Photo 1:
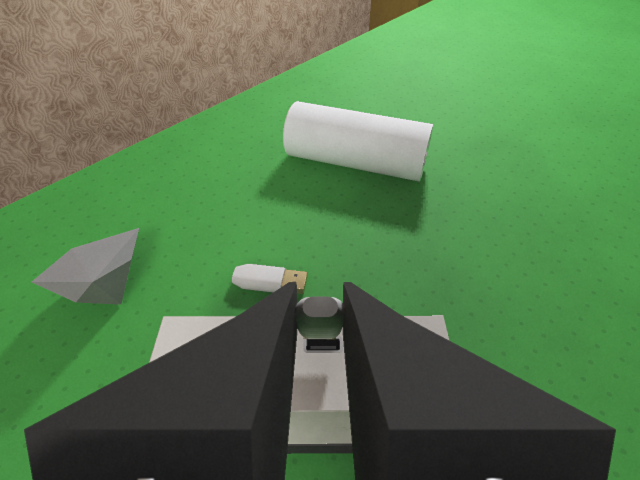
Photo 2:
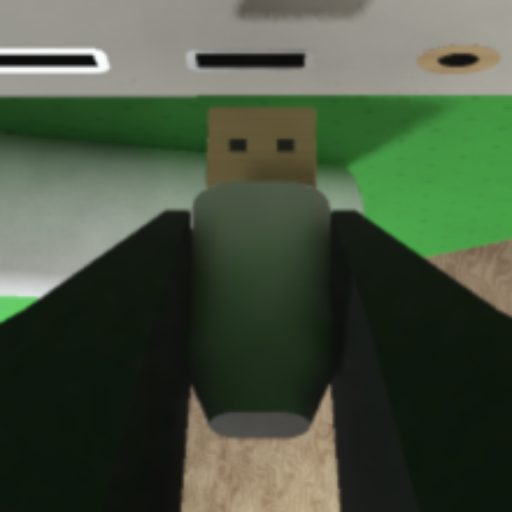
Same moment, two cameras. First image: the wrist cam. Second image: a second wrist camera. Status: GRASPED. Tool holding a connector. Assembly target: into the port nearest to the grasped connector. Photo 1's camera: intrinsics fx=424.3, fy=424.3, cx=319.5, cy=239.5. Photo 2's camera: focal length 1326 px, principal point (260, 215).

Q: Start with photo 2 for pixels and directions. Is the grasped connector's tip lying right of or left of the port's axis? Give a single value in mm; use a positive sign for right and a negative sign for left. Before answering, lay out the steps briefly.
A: Tip at (262, 118), port at (250, 60)
Gap along the axis ≈ 6.9 mm
Pushed straight in, it lands at (262, 61)
Its miss has a component of 11.4 px right
Scale that way ≈ 8.69 px/mm
Offset = 11.4 / 8.69 = 1.3 mm
Answer: 1.3

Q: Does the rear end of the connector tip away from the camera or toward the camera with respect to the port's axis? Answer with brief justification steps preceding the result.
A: If it were straight, the connector would be seen about 72° from end-on
It's seen about 50° from end-on
Its rear end leans 72 - 50 = 22° toward the camera, so its tip points away from the camera
Answer: Toward
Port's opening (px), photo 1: (323, 344)
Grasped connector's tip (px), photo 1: (319, 333)
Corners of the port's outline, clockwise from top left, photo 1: (306, 338), (339, 338), (340, 350), (306, 350)
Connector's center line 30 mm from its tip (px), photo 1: (320, 313)
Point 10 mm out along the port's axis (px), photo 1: (323, 329)
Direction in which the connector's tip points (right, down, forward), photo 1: [-0.01, 0.39, 0.92]
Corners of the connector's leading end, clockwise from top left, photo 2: (208, 105), (315, 106), (313, 131), (210, 130)
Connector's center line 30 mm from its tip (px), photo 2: (260, 347)
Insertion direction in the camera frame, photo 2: [0.00, -0.97, 0.24]
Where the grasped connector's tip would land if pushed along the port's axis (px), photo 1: (319, 343)

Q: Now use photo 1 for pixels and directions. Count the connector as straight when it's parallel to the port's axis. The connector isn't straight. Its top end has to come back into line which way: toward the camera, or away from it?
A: away
